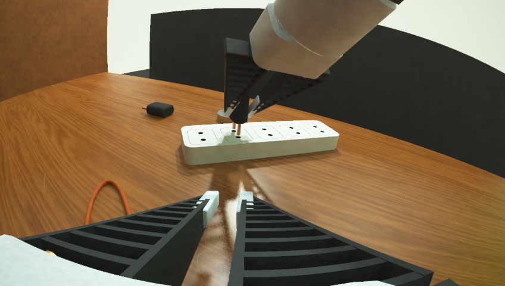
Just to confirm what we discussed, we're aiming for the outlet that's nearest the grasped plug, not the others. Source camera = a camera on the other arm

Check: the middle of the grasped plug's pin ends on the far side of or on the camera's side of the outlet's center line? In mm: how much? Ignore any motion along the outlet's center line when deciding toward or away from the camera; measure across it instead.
Hard to tell from this view: somewhere between 3.0 mm to the camera's side and 11.0 mm to the far side. A closer look or another angle would help.
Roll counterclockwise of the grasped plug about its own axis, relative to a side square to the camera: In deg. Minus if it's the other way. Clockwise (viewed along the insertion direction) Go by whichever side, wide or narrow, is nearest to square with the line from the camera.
19
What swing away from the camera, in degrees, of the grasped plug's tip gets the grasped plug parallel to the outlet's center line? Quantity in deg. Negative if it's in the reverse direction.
0
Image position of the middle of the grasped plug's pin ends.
(236, 131)
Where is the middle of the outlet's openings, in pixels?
(236, 133)
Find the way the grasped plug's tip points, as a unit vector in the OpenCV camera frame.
[-0.10, 0.90, 0.43]
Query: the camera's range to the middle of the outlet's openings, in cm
28.3 cm
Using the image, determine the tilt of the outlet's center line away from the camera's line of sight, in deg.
66
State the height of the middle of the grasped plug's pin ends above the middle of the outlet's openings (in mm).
3.0
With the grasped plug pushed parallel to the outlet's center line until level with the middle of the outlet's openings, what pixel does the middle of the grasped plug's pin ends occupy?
(236, 133)
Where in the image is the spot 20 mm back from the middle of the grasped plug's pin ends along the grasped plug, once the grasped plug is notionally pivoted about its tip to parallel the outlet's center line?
(237, 116)
